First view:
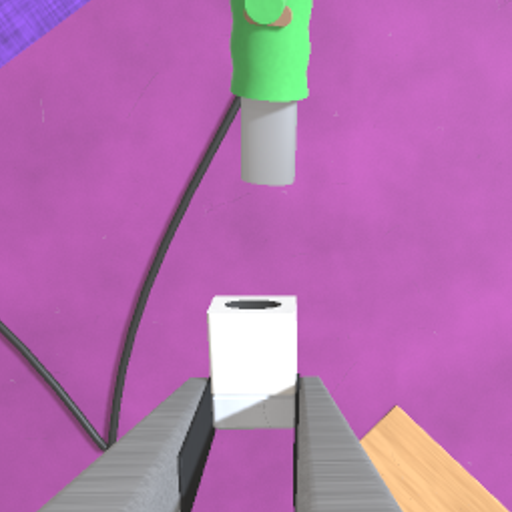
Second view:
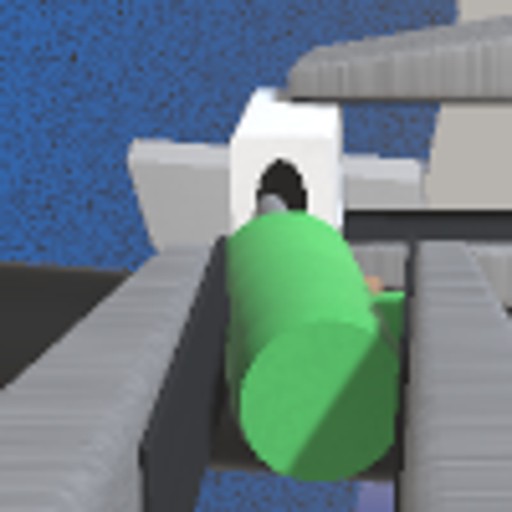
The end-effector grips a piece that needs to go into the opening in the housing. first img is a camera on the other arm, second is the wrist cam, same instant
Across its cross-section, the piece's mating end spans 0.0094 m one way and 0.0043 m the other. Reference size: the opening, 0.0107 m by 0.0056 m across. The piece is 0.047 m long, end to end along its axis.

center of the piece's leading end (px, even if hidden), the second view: [271, 241]
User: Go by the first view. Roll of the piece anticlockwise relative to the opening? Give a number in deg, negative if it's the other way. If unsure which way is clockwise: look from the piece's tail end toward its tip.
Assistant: 0
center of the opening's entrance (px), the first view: [253, 304]
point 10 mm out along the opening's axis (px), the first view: [251, 252]
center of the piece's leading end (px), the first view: [267, 181]
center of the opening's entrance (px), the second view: [281, 206]
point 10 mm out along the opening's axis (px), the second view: [272, 234]
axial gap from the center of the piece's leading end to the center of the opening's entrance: 23.2 mm
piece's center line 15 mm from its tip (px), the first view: [269, 93]
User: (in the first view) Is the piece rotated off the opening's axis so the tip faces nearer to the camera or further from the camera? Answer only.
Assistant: further
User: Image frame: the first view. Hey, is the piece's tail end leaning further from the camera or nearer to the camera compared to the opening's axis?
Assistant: nearer
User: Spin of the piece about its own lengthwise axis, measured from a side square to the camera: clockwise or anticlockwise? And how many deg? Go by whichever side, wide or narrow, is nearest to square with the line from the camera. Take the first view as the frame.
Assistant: 4° clockwise
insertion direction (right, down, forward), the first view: [-0.02, 0.94, 0.34]
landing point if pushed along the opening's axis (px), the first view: [270, 306]
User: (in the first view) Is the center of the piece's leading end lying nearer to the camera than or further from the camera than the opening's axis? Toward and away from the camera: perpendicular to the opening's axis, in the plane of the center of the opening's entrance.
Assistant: nearer
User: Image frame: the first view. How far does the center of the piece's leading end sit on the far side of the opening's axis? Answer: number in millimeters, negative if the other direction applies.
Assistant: -1.5
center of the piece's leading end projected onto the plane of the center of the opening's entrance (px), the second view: [292, 177]
